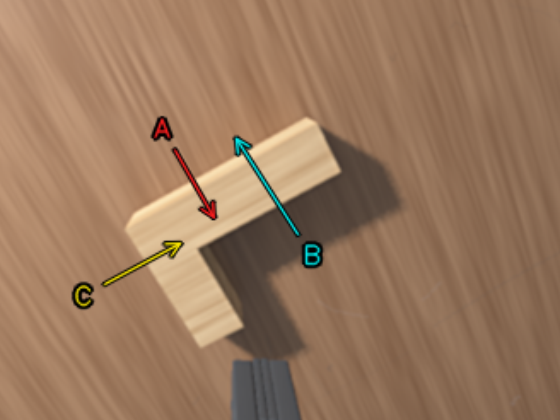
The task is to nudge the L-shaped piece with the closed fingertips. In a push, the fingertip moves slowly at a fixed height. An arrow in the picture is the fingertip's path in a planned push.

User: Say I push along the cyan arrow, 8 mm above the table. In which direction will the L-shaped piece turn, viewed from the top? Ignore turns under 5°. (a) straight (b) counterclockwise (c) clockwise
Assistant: b
